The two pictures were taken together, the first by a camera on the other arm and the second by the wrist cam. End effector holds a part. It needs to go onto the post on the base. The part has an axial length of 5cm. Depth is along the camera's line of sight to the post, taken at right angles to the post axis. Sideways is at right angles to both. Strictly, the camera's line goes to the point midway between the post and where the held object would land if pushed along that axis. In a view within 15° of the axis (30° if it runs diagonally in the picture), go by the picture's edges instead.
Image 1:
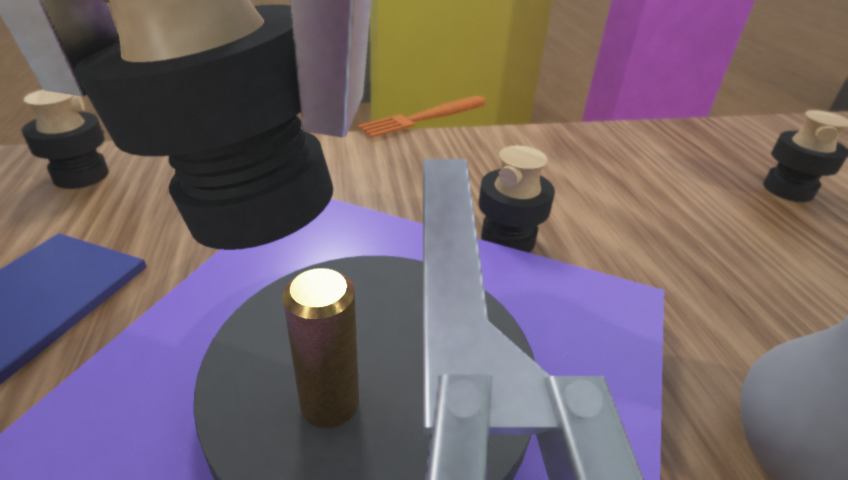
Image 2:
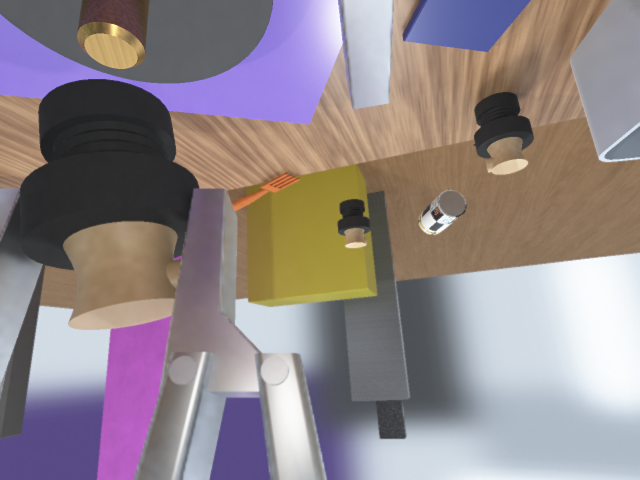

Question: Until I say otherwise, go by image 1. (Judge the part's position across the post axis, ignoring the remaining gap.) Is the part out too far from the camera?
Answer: No
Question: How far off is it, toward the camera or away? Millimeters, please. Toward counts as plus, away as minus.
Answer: +5.5 mm
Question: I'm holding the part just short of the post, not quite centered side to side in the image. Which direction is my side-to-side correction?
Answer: Rightward.
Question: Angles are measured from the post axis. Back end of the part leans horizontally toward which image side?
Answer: Left
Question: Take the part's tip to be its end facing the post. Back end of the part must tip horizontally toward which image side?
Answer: Right
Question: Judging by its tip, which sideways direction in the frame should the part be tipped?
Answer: Left
